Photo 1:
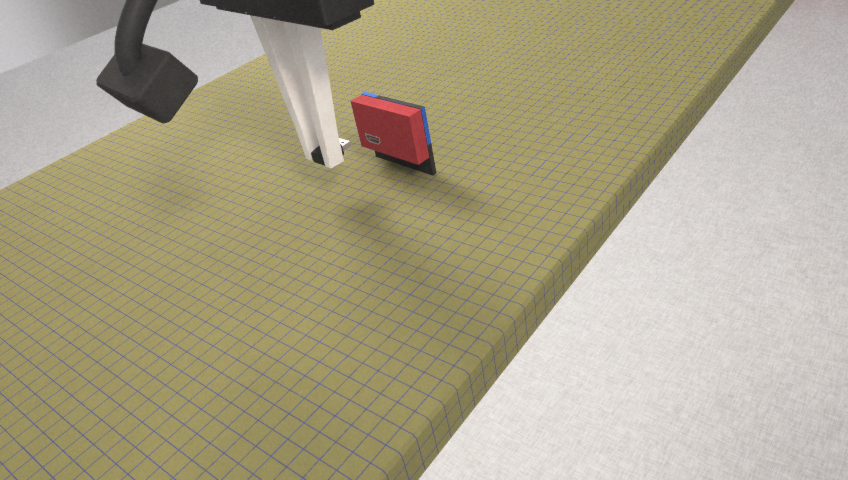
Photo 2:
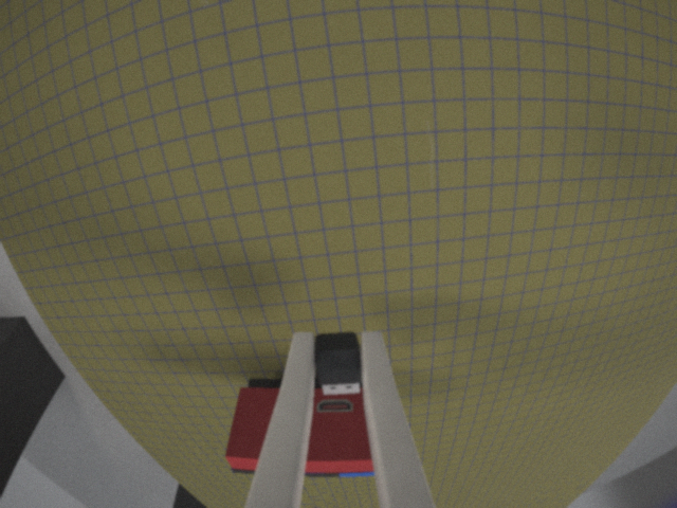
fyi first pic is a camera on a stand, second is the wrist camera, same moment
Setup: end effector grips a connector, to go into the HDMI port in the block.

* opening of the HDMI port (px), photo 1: (373, 139)
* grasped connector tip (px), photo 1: (344, 141)
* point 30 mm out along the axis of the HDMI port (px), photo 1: (344, 156)
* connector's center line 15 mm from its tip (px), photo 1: (330, 151)
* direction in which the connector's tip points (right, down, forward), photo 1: [0.63, -0.54, 0.55]
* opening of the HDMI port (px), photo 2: (334, 405)
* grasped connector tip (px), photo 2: (341, 389)
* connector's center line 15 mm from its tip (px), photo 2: (338, 365)
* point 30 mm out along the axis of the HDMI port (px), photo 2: (332, 363)
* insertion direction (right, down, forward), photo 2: [0.03, 0.87, 0.50]
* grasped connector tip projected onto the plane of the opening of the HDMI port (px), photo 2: (343, 421)
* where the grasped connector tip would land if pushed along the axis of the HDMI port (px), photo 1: (367, 127)

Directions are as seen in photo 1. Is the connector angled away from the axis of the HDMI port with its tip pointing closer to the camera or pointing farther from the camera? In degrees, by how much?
2 deg farther

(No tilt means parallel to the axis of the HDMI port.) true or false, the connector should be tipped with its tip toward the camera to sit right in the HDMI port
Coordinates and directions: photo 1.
true

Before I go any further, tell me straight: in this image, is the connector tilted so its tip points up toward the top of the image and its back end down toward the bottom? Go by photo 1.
Yes

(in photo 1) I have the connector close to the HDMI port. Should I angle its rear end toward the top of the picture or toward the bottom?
Top

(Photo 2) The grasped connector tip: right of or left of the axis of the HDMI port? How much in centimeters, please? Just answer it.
0.33 cm right

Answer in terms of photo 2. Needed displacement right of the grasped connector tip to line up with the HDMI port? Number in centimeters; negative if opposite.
-0.33

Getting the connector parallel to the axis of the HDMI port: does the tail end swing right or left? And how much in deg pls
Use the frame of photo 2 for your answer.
3 deg right

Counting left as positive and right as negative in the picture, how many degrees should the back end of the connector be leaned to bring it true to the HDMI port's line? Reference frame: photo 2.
-3°
